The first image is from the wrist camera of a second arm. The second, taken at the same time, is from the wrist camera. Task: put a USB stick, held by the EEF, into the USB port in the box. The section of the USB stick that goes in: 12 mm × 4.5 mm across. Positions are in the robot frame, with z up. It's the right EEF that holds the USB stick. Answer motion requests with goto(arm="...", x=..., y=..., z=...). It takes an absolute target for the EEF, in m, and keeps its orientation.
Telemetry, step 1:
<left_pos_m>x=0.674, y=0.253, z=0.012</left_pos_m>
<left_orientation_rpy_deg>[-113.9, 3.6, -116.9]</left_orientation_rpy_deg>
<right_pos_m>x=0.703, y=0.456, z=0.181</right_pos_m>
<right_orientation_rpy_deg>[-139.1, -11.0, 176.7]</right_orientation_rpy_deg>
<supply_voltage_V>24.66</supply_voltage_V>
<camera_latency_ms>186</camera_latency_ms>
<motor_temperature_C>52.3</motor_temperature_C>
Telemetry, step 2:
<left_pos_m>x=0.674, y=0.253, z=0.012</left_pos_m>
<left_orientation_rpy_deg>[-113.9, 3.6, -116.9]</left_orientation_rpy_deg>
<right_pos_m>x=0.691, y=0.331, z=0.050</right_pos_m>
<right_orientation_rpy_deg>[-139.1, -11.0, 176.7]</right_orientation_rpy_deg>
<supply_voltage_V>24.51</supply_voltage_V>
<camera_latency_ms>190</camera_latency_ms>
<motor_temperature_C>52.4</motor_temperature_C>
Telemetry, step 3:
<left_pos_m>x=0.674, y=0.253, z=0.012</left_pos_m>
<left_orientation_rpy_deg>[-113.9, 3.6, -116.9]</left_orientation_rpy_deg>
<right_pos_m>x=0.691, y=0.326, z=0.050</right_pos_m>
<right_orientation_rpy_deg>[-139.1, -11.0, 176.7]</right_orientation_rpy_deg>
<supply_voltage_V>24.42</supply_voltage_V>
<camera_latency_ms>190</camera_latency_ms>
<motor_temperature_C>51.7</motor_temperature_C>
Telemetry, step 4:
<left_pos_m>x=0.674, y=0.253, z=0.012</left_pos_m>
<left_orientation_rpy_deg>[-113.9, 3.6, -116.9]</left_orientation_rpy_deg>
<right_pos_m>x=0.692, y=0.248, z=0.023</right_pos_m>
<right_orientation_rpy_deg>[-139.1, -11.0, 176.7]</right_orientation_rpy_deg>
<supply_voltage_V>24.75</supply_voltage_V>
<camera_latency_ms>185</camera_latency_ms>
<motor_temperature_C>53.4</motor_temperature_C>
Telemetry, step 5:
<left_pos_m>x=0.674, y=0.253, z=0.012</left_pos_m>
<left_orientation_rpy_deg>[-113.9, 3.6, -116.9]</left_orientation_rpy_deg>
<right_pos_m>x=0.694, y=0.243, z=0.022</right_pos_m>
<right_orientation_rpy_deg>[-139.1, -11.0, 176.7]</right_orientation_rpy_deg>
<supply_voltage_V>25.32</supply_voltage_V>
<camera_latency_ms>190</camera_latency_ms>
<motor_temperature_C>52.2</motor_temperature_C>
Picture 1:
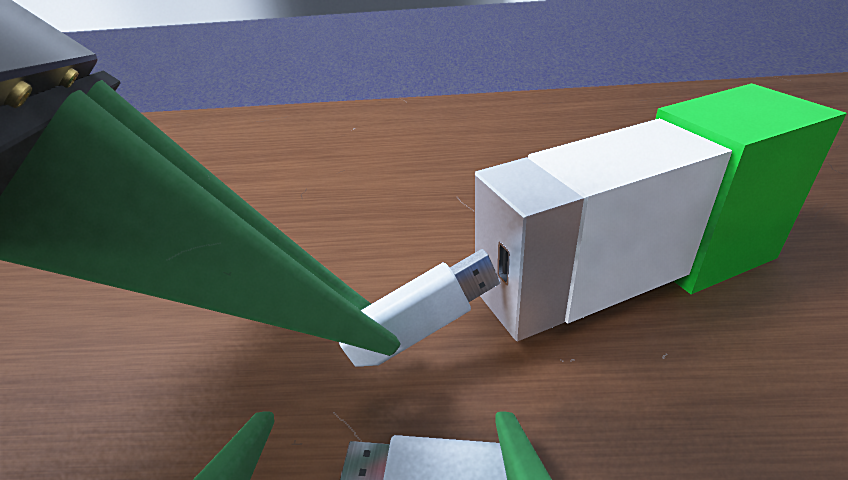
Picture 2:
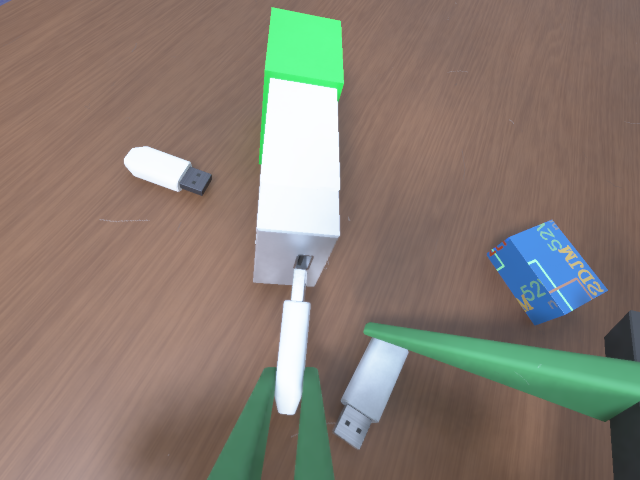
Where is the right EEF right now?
x=0.694, y=0.243, z=0.022
